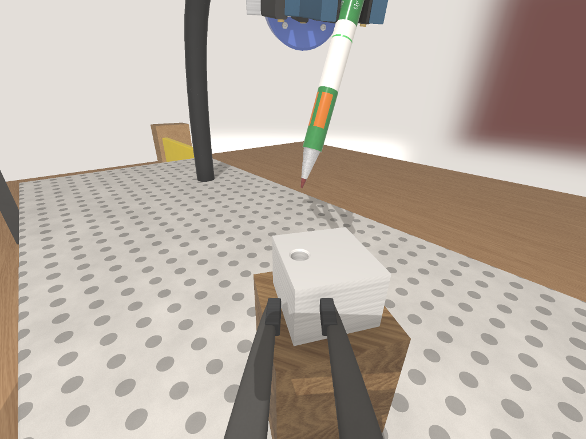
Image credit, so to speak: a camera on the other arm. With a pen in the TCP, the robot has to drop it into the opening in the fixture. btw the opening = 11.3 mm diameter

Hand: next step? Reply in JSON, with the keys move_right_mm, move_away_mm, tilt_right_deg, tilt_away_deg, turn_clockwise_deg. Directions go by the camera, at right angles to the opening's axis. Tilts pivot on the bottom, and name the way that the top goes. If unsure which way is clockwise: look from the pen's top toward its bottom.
{"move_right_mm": 0.4, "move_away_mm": -1.8, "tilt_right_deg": -13, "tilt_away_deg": -16, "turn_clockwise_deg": 0}
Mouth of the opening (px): [299, 254]
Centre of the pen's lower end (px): [301, 188]
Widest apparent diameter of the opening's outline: 18 px
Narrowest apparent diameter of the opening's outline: 10 px
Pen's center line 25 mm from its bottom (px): [313, 143]
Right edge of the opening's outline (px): [308, 254]
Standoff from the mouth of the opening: 43.6 mm
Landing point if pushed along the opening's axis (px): [299, 253]
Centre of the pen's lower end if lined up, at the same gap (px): [302, 189]
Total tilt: 21°
